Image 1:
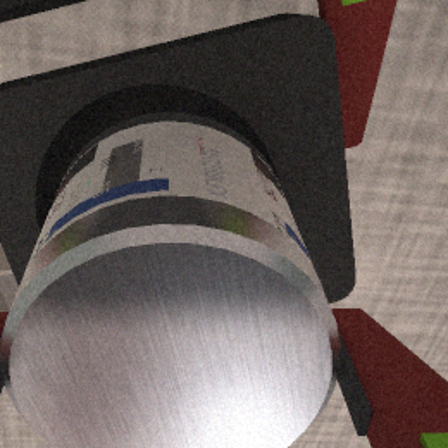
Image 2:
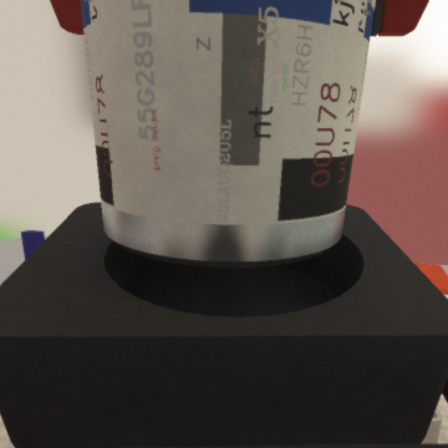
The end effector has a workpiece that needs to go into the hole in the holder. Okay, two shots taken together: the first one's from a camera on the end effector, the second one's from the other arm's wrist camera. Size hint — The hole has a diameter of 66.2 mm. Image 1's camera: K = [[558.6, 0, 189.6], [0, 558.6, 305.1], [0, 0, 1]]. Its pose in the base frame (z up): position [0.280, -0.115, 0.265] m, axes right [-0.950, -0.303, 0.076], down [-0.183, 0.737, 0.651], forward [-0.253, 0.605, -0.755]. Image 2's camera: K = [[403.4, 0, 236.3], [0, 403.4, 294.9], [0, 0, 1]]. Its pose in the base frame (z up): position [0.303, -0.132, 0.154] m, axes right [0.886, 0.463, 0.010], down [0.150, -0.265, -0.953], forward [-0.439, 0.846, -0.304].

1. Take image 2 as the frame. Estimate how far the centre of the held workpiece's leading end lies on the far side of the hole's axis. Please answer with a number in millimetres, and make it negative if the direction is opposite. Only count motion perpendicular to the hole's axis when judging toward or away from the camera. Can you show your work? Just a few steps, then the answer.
Image 2: leading end at (223, 231), hole at (234, 247)
Image 1: leading end at (170, 224), hole at (158, 214)
Let g be the gap along the axis, d the offset away from image 2's camera, and s the offset to the right in image 2
s ≈ -2.9 mm
In image 2 it looks 4.4 mm out along the axis: 0.92 g + 0.4 d + 0.01 s = 4.4
In image 1 it looks 2.5 mm out along the axis: 0.33 g + 0.91 d + 0.27 s = 2.5
Solving: g = 3.9 mm, d = 2.2 mm
Final answer: 2.2

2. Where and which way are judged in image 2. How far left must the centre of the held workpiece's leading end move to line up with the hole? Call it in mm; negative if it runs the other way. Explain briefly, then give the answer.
Leading end at (223, 231), hole at (234, 247)
Gap along the axis ≈ 3.8 mm
Pushed straight in, it lands at (223, 244)
Its miss has a component of 10.8 px left
Scale that way ≈ 3.76 px/mm
Offset = 10.8 / 3.76 = 2.9 mm
Final answer: -2.9

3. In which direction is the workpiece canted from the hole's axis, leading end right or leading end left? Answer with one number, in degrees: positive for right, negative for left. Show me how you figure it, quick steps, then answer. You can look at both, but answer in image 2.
Leading end at (223, 231)
30 mm back along its center line: (226, 105)
If it were straight, that would be at (224, 105)
The difference has a component of 2.3 px right
At about 4.36 px/mm, that's 2.3 / 4.36 = 0.5 mm
Its back end leans asin(0.5 / 30) = 1° that way, so its leading end points left
Final answer: -1

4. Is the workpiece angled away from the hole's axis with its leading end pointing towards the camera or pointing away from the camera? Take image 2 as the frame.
Towards
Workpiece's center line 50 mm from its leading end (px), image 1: (172, 341)
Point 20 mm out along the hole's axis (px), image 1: (157, 242)
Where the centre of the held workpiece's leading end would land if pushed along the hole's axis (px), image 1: (171, 219)

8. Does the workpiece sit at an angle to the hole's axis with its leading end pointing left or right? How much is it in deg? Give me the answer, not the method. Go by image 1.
Left, 1°
